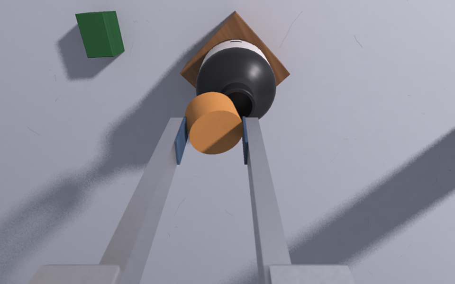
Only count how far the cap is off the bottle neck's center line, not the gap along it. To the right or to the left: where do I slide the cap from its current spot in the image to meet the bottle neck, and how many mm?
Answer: To the right, 14 mm
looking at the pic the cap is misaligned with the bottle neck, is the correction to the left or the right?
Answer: to the right
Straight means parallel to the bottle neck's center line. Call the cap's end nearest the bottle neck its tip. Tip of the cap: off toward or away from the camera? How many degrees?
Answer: Toward, 11°
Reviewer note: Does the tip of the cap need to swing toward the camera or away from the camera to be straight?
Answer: The tip needs to swing 11° away from the camera.
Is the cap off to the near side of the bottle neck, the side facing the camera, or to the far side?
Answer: far
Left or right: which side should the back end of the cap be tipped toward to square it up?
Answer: Left
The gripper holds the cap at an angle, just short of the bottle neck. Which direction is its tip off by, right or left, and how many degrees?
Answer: Left, 15 degrees
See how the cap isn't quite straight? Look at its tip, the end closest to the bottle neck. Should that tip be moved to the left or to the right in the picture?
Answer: Right
